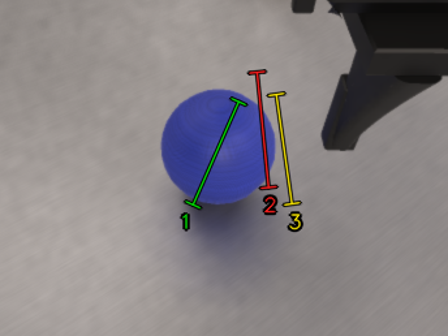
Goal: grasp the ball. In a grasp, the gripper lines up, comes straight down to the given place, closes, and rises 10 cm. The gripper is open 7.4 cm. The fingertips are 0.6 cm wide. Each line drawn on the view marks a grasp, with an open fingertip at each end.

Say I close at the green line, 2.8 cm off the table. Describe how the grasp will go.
It's held firmly, and lifts cleanly.
